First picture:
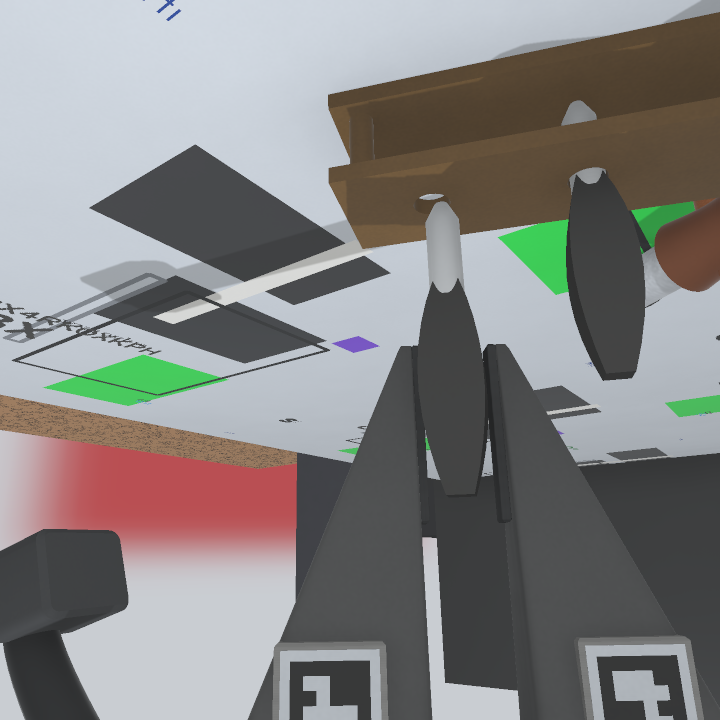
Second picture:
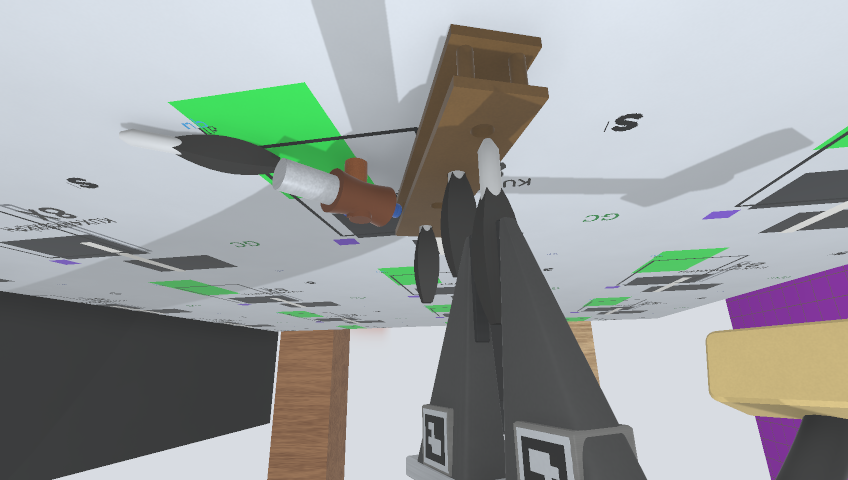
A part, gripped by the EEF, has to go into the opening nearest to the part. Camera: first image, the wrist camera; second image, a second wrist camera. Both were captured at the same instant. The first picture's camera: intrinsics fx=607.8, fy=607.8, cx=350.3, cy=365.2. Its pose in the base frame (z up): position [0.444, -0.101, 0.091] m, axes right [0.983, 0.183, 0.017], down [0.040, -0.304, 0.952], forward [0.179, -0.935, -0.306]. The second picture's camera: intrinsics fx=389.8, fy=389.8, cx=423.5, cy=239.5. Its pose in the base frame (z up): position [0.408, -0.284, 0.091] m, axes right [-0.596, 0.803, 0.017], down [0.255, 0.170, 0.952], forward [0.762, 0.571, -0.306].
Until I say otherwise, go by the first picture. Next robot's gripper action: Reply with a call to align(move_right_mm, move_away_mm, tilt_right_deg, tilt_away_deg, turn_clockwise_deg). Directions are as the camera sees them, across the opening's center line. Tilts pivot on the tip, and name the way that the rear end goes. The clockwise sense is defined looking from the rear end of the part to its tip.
align(-1.8, 2.4, 0, 0, 0)
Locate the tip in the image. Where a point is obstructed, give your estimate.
[440, 205]
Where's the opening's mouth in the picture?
[431, 204]
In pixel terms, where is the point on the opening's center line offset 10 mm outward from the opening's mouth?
[434, 247]
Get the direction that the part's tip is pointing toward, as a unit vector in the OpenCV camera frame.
[-0.02, -0.95, 0.31]
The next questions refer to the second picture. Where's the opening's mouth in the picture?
[482, 130]
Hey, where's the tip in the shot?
[487, 140]
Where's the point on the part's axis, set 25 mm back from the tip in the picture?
[492, 213]
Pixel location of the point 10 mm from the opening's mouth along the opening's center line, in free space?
[484, 159]
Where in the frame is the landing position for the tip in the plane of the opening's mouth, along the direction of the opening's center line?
[487, 135]
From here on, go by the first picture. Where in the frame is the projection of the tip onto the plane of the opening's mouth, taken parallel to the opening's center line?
[440, 196]
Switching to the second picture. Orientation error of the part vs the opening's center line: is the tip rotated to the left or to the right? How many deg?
0.0°
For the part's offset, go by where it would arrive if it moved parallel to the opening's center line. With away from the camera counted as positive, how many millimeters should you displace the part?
-3 mm
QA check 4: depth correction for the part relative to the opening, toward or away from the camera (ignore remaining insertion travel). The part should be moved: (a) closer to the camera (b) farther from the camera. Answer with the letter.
a
